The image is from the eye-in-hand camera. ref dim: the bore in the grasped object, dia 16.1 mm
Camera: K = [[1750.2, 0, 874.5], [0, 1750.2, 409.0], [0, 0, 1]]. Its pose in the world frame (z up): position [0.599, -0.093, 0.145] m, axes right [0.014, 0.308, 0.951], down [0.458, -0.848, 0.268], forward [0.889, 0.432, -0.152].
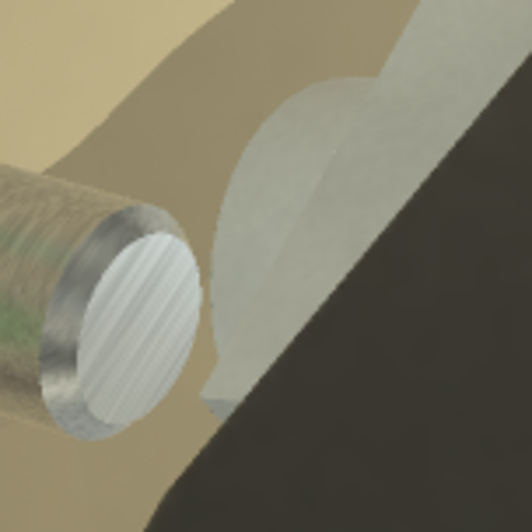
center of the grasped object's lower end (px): (354, 286)
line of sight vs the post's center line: 59°
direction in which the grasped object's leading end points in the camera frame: [-0.93, -0.07, 0.37]

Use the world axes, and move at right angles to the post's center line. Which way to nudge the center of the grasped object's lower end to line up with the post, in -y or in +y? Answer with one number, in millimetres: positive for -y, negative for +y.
6.8
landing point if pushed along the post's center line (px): (194, 240)

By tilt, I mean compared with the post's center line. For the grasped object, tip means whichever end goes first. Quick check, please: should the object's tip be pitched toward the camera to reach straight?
Yes

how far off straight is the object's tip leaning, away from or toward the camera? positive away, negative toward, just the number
+14°
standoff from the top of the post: 11.3 mm

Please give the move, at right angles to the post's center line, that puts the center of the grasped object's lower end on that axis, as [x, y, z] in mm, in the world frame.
[0.0, -6.8, 0.0]
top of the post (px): (142, 329)

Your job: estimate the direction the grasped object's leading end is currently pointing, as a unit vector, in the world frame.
[0.28, -0.07, -0.96]

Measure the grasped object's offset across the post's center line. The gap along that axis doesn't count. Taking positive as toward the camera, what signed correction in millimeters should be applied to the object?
+2.7 mm

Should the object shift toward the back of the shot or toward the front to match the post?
Toward the front
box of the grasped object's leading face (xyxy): [206, 79, 474, 489]

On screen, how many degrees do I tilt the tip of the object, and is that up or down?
10°, up

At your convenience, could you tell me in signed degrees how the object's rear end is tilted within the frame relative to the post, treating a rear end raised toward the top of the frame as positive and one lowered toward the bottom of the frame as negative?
+10°
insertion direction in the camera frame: [-0.95, -0.27, 0.15]
